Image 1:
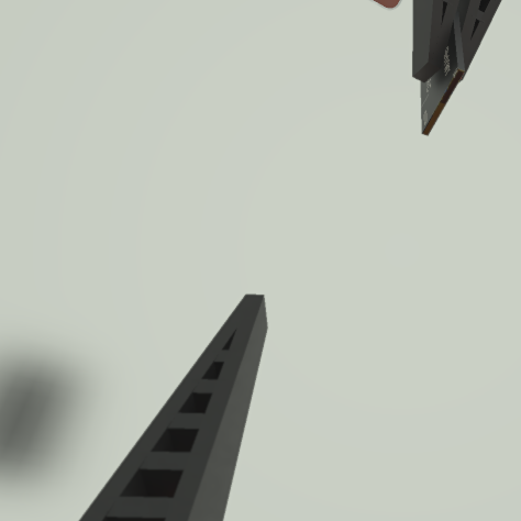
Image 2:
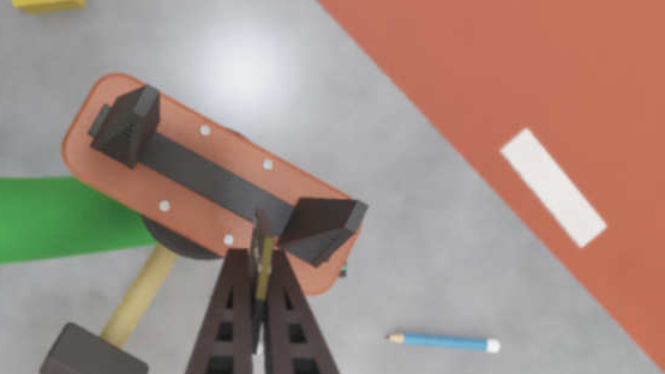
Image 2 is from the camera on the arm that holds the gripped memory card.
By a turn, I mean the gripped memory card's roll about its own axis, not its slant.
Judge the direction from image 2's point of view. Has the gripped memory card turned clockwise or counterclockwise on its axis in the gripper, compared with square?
Clockwise
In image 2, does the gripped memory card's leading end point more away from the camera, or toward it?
Away
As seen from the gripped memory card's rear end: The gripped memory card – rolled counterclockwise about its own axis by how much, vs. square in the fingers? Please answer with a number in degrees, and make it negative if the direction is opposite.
-6
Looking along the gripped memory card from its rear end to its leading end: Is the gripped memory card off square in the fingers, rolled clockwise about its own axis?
Yes
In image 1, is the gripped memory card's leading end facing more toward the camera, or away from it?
Toward
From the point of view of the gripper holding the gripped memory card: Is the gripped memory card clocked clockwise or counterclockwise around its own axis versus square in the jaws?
Clockwise
